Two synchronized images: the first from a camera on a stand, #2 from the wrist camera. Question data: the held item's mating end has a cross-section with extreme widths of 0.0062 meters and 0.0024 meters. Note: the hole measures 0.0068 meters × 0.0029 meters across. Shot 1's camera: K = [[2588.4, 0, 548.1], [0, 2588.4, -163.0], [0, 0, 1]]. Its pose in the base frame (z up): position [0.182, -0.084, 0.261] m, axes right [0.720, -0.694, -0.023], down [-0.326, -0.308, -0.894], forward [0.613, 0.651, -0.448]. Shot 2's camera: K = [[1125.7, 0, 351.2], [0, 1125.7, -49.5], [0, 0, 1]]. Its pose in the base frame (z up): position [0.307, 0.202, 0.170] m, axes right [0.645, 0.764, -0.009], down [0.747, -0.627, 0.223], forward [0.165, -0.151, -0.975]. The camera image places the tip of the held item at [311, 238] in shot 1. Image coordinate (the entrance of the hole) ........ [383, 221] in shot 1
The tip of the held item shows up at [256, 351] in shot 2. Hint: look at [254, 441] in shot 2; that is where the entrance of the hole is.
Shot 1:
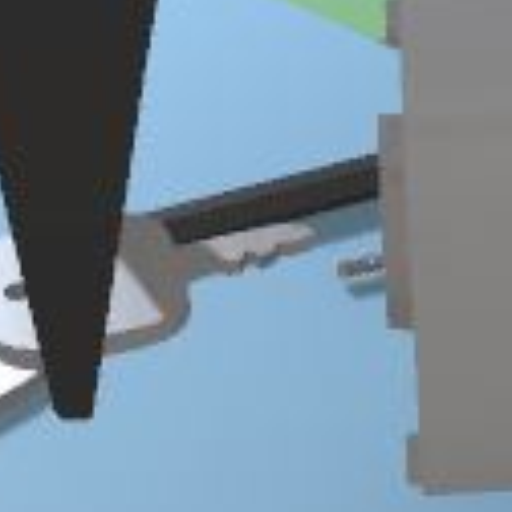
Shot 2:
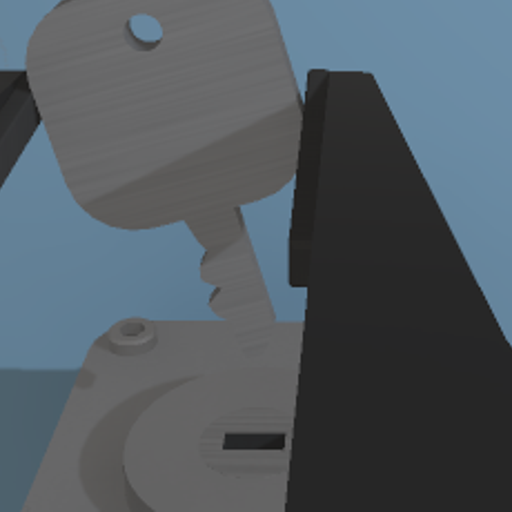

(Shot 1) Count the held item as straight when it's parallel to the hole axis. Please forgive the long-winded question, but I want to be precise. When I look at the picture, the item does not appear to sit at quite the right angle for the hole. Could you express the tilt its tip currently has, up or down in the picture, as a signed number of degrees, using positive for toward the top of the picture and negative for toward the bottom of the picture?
+9°

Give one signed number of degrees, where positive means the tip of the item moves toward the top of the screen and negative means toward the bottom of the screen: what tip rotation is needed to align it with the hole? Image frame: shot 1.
-9

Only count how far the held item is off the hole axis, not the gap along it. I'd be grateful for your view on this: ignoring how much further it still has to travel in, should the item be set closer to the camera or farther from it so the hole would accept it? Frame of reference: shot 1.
closer

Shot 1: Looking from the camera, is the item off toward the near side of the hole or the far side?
Far side

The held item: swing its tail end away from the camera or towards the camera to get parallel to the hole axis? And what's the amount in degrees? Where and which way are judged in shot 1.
away, 13°

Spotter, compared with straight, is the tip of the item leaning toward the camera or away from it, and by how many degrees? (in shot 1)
Away from the camera, 13°

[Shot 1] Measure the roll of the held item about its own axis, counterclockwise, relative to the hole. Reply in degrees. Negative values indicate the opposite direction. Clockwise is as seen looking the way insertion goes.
0

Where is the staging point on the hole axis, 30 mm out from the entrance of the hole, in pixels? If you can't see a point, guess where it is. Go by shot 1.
[158, 234]

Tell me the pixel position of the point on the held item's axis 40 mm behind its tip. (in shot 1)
[12, 303]

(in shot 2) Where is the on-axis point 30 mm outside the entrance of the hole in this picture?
[249, 191]

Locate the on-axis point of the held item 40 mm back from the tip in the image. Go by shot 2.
[142, 19]

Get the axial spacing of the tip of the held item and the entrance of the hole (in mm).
9.8 mm

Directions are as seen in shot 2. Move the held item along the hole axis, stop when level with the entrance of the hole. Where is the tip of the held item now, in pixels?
[257, 429]

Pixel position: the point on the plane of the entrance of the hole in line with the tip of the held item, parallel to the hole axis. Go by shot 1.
[384, 233]
